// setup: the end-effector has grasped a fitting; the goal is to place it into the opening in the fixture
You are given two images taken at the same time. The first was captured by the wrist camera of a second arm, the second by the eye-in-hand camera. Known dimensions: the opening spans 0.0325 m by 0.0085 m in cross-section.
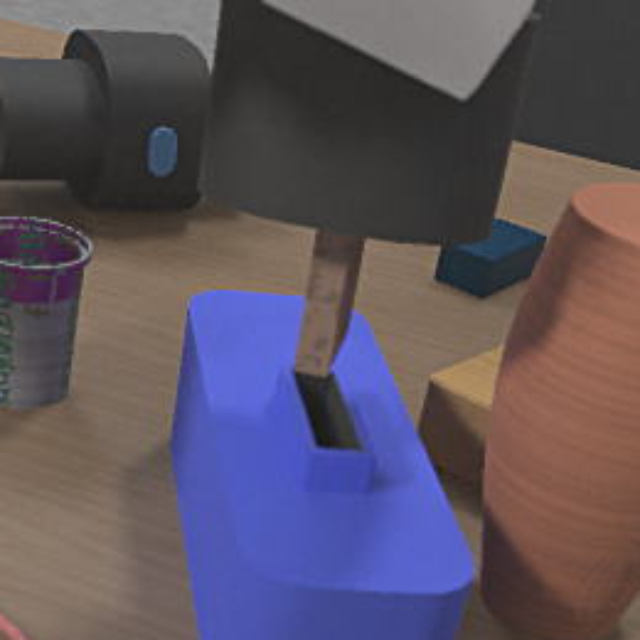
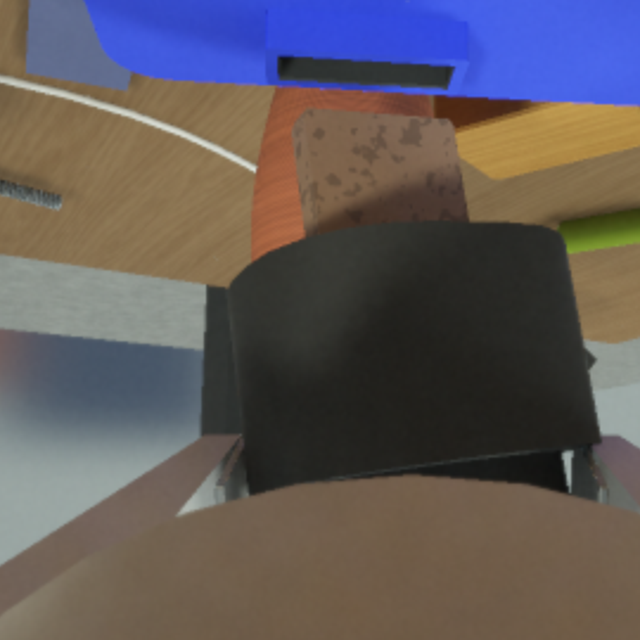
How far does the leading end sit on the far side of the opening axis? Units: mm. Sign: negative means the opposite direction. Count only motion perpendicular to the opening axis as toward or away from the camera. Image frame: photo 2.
-2.7
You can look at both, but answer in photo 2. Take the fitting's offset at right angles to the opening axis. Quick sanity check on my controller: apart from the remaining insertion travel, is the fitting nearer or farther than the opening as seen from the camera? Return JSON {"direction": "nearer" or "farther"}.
{"direction": "nearer"}
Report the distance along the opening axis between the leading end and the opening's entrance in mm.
11.2 mm
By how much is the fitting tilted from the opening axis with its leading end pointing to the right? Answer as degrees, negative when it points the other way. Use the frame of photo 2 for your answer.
-8
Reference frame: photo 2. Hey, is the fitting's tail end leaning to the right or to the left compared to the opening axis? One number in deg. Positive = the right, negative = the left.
8
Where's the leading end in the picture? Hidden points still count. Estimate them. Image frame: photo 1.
(321, 353)
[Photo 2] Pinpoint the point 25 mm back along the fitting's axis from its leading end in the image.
(392, 248)
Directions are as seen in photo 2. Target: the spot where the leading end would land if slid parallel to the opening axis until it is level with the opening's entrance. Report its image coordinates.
(373, 66)
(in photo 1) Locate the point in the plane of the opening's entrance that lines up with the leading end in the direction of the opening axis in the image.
(311, 404)
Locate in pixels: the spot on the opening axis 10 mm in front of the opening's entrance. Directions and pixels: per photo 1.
(335, 362)
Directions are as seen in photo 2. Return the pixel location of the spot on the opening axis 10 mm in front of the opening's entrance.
(365, 121)
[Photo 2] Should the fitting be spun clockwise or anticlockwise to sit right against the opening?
anticlockwise
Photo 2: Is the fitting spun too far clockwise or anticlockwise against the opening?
clockwise
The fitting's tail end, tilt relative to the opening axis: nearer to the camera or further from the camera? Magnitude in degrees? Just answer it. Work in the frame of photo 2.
Further, 1°
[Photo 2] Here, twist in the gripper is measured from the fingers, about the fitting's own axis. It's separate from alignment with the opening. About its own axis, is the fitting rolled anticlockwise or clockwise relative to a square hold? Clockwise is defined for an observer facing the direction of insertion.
Clockwise
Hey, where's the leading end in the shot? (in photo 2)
(373, 120)
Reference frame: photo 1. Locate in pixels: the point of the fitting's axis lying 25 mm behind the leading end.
(344, 225)
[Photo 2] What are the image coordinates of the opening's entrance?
(365, 73)
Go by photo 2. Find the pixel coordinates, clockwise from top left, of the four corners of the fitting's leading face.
(306, 107), (448, 119), (433, 132), (294, 122)
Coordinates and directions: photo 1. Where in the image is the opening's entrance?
(325, 408)
